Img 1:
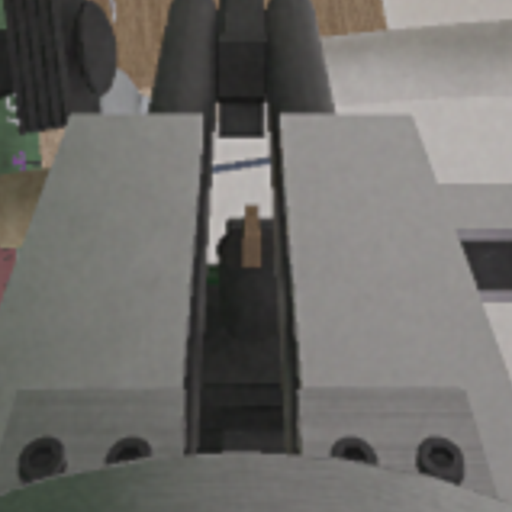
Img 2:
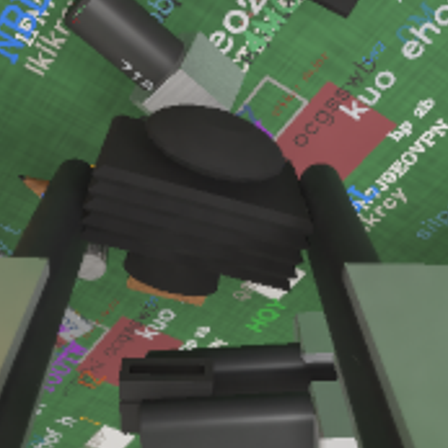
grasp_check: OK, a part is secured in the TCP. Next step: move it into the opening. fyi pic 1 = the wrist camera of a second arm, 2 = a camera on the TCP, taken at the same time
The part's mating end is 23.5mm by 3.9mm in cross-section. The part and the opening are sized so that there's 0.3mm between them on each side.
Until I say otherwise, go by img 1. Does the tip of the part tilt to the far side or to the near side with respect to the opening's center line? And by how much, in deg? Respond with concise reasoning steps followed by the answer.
Tip at [251, 219]
50 mm back along its center line: [251, 421]
If it were straight, that would be at [251, 383]
The difference has a component of 44.7 px to the near side
At about 3.29 px/mm, that's 44.7 / 3.29 = 13.6 mm
Its tail end leans asin(13.6 / 50) = 16° that way, so its tip points to the far side
So: Far side, 16°

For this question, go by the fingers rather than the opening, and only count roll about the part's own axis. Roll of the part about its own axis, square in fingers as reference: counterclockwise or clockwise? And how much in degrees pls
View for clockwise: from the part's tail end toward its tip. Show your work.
Across its tip, its midline runs from [244, 219] to [259, 219]
Square in the fingers, that would run from [244, 219] to [259, 219]
So it's rolled about 0°
So: 0°

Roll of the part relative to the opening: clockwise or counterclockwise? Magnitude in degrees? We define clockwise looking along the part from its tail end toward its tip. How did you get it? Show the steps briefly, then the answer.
Across its tip, its midline runs from [244, 219] to [259, 219]
Matched to the opening, that would run from [244, 219] to [259, 219]
So it's rolled about 0°
So: 0°
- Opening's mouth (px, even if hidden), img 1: [241, 105]
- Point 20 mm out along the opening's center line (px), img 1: [241, 180]
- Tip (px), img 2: [164, 293]
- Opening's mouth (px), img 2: [167, 369]
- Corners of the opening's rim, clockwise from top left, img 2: [130, 363], [204, 365], [204, 374], [129, 373]
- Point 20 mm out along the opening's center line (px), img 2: [166, 318]
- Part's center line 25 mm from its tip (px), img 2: [188, 223]
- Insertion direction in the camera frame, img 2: [-0.02, 0.93, 0.37]
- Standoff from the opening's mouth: 31.1 mm
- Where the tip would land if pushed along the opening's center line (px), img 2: [164, 374]
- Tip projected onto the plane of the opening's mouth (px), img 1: [252, 104]
